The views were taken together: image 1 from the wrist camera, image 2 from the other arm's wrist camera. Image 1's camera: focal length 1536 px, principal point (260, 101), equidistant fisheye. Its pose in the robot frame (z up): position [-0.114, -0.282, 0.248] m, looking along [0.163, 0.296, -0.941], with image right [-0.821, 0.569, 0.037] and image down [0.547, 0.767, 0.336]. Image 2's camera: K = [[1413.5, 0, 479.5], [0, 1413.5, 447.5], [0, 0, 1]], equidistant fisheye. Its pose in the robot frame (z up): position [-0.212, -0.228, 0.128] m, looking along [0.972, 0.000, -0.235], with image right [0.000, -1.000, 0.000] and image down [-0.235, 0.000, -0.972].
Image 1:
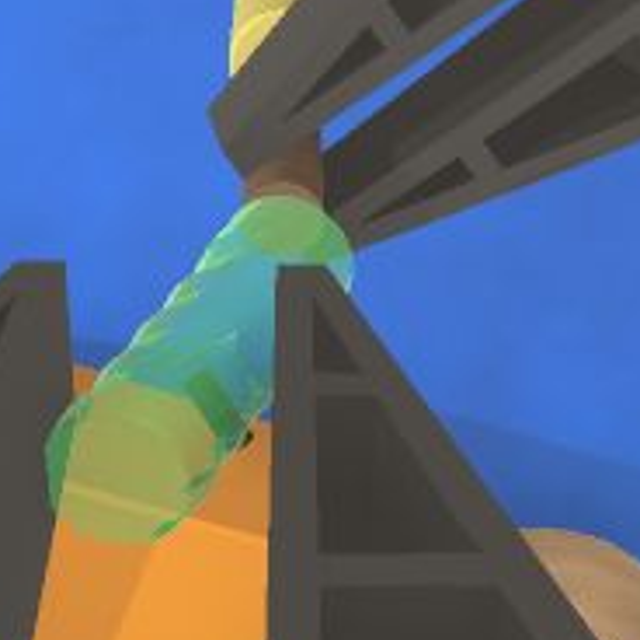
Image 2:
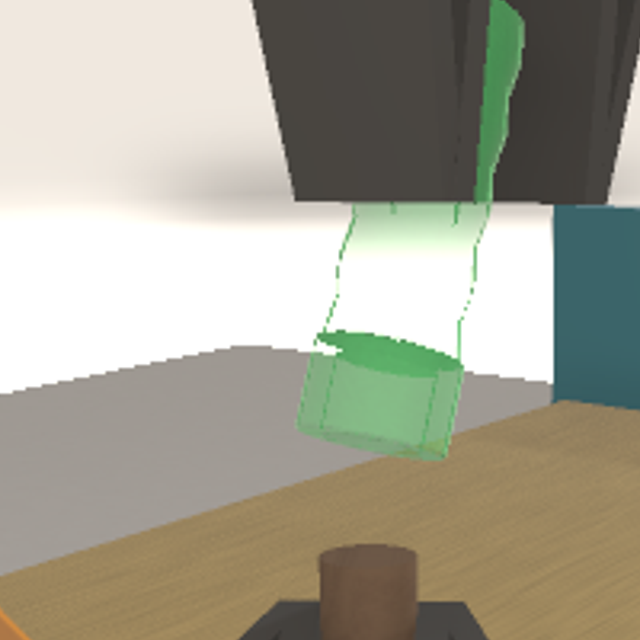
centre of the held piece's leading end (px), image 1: (289, 256)
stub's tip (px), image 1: (282, 220)
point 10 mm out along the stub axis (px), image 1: (282, 260)
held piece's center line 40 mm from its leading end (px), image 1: (137, 451)
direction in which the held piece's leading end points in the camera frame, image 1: [0.35, -0.34, 0.87]
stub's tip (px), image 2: (368, 555)
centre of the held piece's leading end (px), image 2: (370, 444)
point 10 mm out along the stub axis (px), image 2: (366, 455)
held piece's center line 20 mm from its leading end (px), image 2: (412, 246)
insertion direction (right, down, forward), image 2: [0.00, 0.99, 0.17]
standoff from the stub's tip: 11.3 mm
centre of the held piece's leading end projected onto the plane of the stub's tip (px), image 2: (371, 559)
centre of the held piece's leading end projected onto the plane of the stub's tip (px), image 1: (290, 211)
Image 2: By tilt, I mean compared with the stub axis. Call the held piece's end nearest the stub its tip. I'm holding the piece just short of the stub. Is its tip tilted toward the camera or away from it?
Toward the camera.
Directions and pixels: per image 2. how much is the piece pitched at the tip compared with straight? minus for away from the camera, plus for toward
+15°
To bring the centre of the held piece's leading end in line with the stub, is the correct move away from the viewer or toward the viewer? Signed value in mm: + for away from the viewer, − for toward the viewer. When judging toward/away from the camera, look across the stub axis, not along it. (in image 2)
1.4
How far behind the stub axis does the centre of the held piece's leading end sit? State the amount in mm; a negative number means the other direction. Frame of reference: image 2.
-1.4
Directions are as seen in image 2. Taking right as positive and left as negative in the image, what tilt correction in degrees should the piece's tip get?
12°
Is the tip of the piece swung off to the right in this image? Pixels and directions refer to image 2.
No.
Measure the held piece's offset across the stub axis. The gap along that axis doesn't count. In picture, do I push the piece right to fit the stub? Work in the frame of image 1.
No
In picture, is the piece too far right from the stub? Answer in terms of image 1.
Yes
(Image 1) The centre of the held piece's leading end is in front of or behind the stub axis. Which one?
in front
